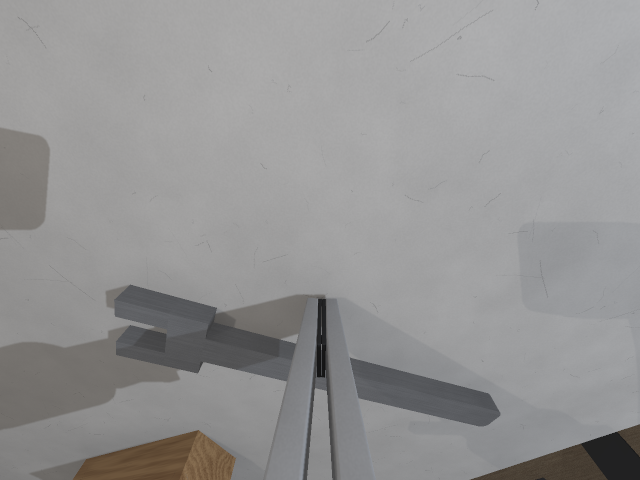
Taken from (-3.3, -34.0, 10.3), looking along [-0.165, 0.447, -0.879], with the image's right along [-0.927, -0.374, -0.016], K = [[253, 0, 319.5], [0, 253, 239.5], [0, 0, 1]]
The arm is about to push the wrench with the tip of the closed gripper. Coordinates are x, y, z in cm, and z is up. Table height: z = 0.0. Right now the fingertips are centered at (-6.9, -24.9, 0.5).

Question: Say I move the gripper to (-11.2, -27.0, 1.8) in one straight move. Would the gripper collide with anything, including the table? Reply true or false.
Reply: false

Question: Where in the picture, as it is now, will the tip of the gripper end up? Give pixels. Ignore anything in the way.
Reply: (421, 331)

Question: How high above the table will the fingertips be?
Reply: 1.8 cm
